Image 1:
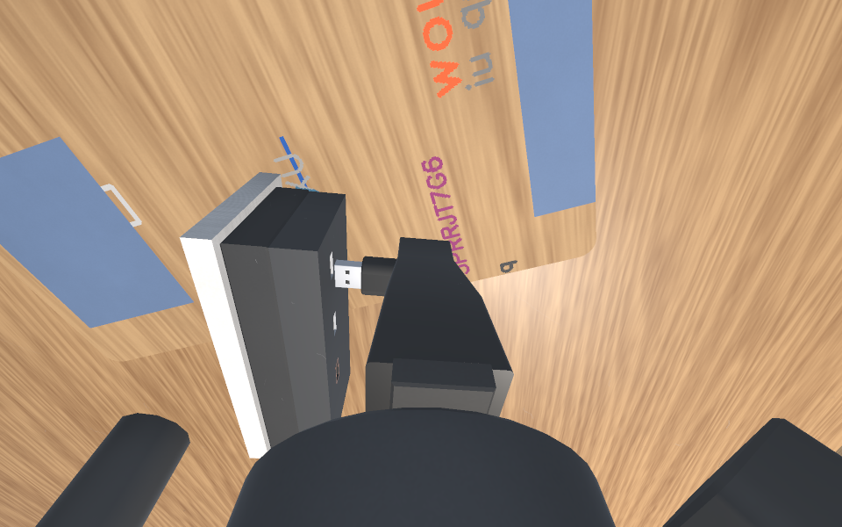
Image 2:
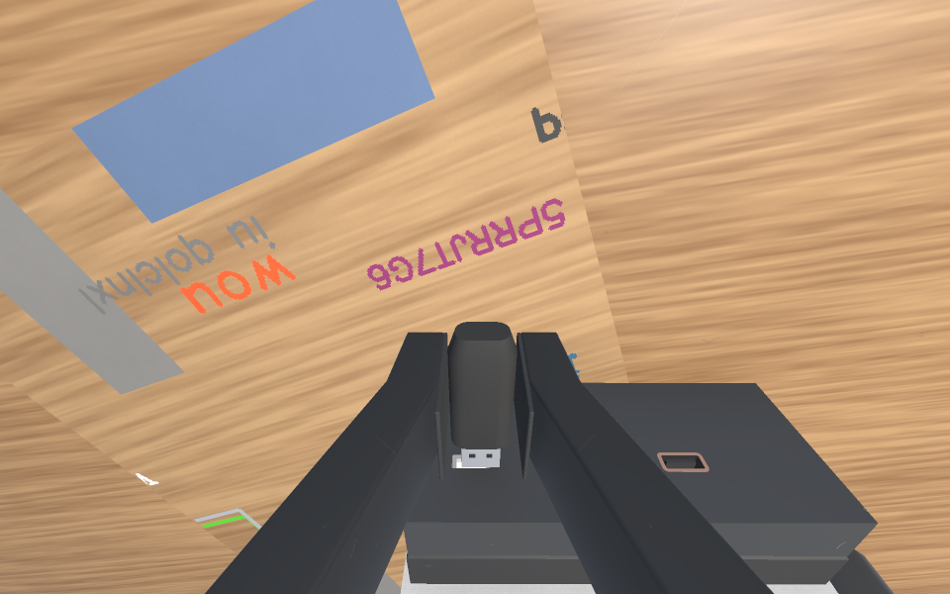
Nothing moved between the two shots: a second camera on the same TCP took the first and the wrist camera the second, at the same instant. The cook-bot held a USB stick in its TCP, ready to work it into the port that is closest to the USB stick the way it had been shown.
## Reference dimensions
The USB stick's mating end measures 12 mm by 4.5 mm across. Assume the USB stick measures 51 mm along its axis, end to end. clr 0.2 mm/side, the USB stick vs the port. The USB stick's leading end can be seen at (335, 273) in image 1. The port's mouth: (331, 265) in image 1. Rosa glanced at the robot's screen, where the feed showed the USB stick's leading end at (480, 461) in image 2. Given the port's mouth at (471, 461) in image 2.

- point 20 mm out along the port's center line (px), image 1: (376, 269)
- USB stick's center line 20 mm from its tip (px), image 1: (380, 276)
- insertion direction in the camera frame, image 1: [-1.00, -0.08, -0.05]
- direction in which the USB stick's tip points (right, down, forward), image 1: [-1.00, -0.08, -0.05]
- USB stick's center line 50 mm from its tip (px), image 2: (482, 334)
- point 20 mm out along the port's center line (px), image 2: (471, 418)
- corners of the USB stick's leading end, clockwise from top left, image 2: (461, 455), (498, 455), (499, 467), (461, 467)
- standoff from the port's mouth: 2 mm
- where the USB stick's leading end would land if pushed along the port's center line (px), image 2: (480, 465)
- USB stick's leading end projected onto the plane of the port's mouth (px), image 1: (331, 273)

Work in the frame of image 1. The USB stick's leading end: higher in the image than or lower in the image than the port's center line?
lower

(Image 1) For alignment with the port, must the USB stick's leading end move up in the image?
yes
